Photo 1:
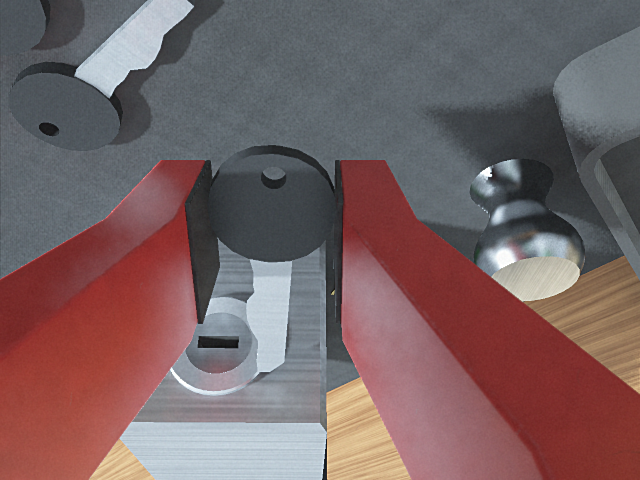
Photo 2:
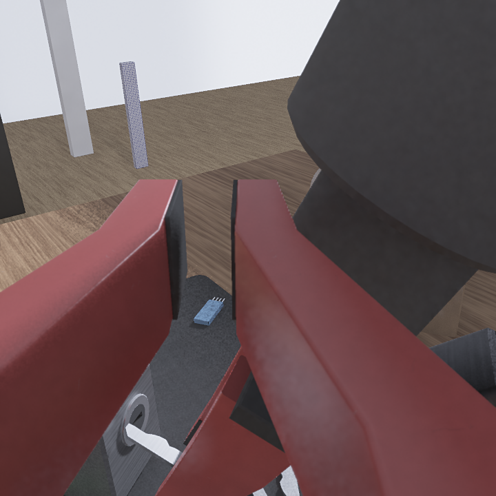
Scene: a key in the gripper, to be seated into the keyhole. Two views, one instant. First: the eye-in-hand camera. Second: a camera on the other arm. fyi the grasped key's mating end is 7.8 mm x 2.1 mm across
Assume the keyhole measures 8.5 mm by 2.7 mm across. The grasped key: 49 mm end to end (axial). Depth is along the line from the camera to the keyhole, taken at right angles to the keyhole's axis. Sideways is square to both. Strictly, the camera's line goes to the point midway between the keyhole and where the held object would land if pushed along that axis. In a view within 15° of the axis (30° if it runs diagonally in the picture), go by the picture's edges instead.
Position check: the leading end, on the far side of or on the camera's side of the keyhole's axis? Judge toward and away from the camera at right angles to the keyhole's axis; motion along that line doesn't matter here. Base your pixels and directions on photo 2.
Camera's side
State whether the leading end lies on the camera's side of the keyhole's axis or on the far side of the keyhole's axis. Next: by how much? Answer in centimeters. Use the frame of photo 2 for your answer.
Camera's side, 1.12 cm
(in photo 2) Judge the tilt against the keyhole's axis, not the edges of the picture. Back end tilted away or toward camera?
away
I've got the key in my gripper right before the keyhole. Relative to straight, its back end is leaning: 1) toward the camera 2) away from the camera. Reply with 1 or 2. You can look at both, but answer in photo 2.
2
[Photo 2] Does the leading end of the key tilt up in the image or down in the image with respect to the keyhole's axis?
Up
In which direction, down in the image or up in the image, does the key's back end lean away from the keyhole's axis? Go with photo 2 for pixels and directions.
Down
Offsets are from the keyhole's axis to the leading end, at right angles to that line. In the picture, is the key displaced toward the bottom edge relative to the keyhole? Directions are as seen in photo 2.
Yes
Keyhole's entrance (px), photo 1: (218, 342)
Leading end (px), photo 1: (263, 367)
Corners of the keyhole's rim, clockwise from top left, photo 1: (198, 336), (239, 336), (238, 348), (197, 348)
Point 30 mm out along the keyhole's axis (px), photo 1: (197, 266)
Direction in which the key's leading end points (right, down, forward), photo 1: [-0.09, 0.81, 0.57]
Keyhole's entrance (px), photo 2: (137, 420)
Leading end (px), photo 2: (126, 426)
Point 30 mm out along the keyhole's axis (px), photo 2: (199, 435)
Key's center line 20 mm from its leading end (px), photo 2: (167, 452)
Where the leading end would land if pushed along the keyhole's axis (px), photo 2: (122, 425)
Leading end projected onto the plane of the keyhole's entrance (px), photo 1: (264, 371)
